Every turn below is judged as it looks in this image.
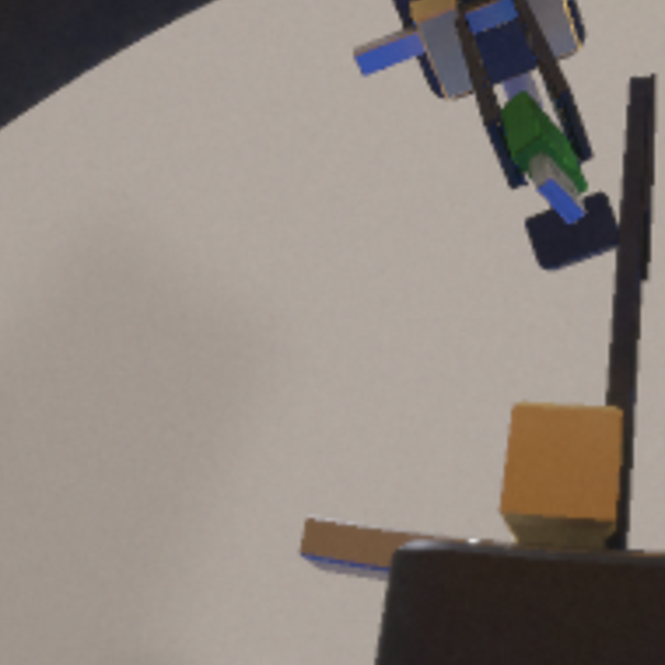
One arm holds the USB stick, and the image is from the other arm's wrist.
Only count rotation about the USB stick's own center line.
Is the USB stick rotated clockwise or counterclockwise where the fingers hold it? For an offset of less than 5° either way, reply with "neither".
counterclockwise
